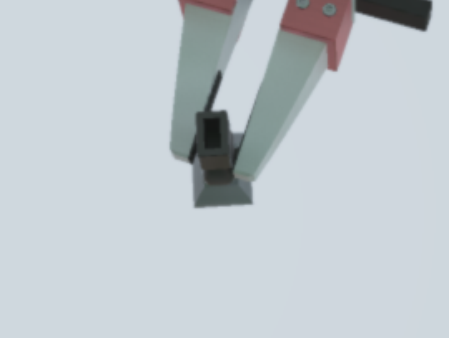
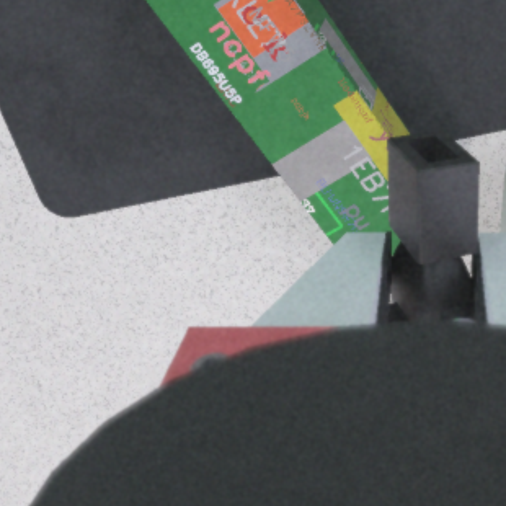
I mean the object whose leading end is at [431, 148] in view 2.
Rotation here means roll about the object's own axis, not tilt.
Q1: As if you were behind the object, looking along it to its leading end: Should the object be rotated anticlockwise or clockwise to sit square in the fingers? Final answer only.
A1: Anticlockwise
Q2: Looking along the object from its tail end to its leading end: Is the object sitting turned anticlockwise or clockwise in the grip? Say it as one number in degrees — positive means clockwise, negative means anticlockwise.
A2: 21.4
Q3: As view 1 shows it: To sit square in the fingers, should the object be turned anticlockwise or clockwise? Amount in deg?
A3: 21.4 degrees clockwise
